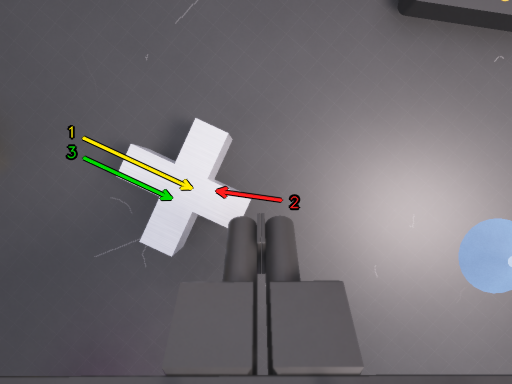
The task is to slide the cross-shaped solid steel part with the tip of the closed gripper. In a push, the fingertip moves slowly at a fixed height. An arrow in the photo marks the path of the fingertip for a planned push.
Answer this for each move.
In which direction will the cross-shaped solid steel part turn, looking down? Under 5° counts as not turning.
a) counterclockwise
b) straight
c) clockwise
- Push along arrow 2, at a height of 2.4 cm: b
